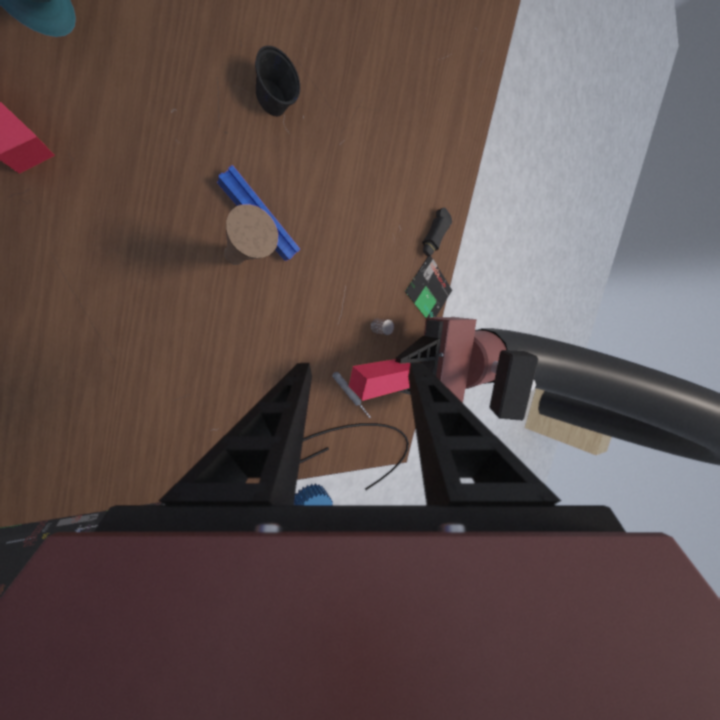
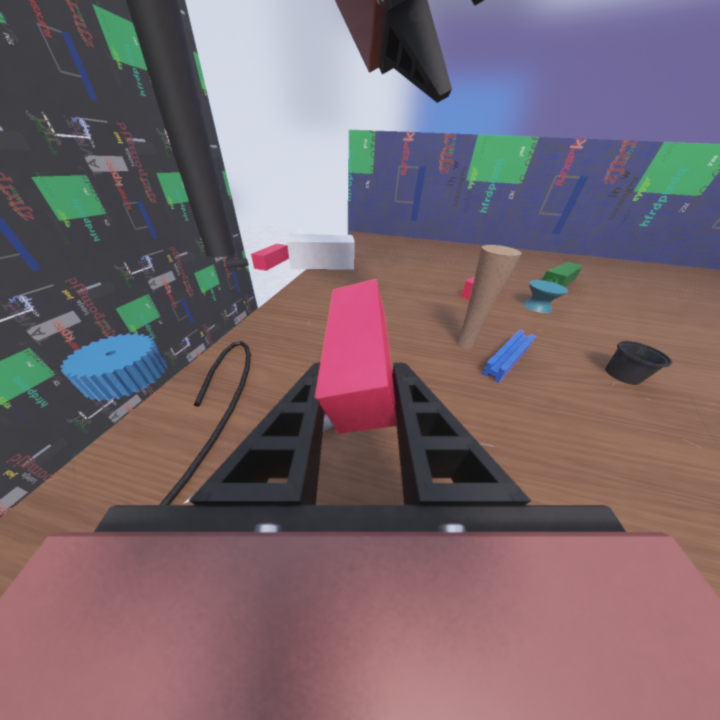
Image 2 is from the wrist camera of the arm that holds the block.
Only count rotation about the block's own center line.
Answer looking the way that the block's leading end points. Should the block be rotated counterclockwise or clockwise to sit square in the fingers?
Clockwise
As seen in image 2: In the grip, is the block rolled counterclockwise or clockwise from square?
Counterclockwise
